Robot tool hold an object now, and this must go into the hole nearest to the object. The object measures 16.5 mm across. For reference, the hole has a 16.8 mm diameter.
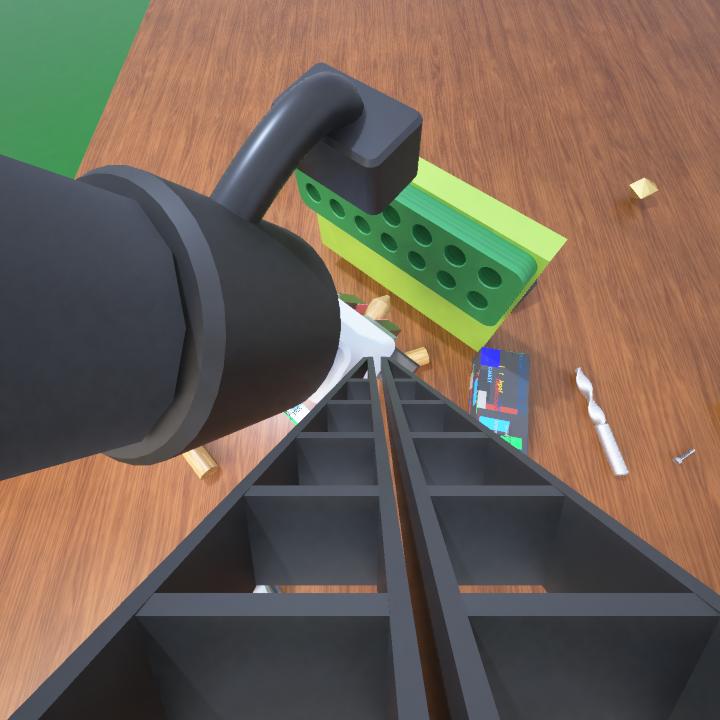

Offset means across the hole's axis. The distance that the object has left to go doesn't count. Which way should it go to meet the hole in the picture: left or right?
Left
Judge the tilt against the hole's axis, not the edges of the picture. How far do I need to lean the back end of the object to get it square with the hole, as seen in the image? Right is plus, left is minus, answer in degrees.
-7°
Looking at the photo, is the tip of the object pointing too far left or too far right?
It's pointing too far left.
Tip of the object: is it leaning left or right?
Left.
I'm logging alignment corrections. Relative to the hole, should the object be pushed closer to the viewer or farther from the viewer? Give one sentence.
It should be pushed closer to the viewer.
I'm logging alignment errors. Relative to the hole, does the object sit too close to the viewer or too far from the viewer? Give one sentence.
It sits too far from the viewer.
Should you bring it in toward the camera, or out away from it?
In toward the camera
